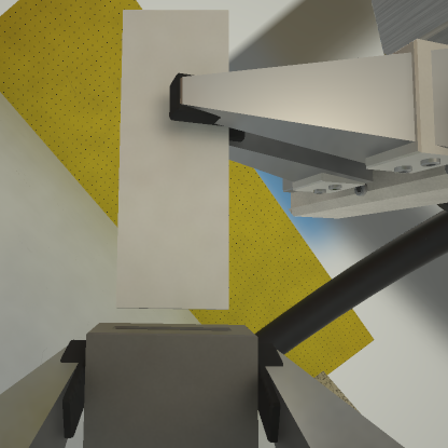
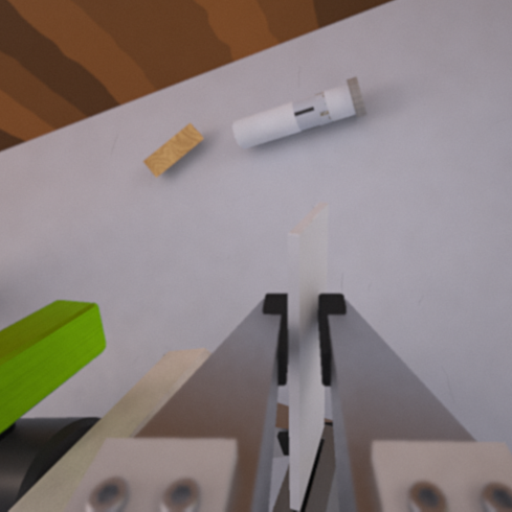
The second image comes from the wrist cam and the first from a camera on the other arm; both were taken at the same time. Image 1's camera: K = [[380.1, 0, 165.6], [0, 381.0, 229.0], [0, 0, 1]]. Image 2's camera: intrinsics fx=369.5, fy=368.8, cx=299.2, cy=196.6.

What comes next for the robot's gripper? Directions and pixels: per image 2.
It's lined up and straight, so push it straight in.
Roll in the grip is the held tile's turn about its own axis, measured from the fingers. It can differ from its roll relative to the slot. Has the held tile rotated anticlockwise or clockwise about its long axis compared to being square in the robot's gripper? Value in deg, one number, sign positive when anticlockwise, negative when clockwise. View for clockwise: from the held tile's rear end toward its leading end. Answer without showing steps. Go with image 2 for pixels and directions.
-16.2
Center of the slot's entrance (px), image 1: (171, 328)
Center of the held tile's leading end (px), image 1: (172, 308)
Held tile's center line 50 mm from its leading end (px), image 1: (174, 120)
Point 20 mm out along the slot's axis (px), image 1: (172, 250)
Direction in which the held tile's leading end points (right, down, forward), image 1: [-0.01, 1.00, -0.08]
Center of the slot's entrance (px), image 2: (308, 475)
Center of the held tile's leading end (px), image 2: (308, 463)
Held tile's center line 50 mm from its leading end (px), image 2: (309, 321)
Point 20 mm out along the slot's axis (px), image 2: (309, 423)
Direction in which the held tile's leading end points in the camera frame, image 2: [0.00, 0.97, 0.24]
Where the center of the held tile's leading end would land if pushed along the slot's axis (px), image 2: (308, 475)
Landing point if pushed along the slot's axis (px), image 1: (171, 328)
